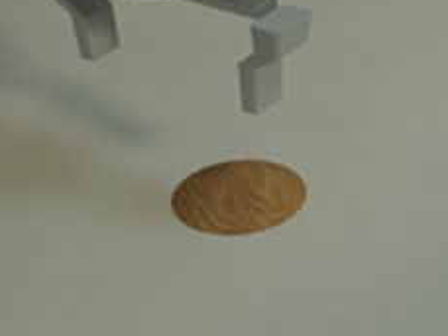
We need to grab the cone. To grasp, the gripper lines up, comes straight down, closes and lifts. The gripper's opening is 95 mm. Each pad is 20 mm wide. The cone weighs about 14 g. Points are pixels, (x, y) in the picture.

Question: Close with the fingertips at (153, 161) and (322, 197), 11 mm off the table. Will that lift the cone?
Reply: No
